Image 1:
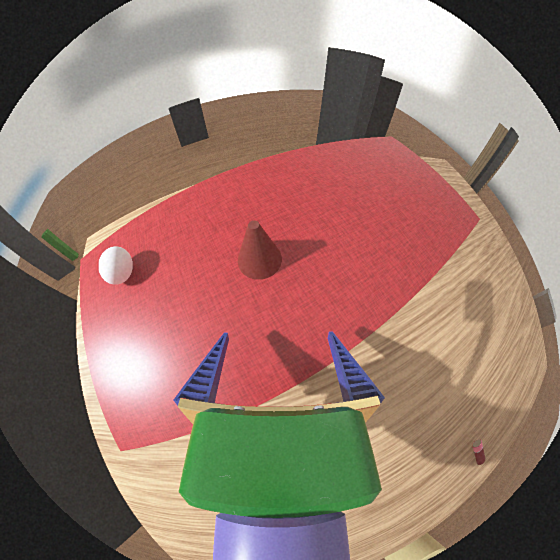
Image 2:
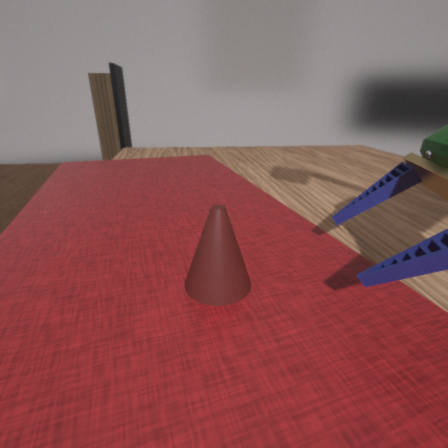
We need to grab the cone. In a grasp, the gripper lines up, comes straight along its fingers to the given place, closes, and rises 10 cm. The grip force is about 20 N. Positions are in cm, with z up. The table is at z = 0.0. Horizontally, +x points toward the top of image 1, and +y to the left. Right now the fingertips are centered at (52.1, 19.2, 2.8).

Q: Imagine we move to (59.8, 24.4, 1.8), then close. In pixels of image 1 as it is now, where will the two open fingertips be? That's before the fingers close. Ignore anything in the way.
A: (187, 252) and (261, 249)

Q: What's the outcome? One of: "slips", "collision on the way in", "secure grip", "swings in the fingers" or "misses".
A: collision on the way in
